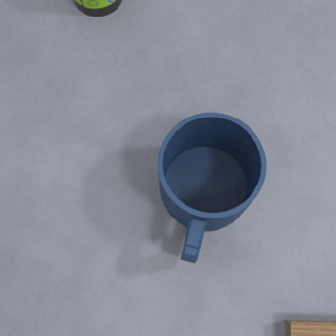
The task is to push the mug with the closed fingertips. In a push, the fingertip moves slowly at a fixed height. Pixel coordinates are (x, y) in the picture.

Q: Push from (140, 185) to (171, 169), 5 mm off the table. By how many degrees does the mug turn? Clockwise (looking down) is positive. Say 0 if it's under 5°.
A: 21
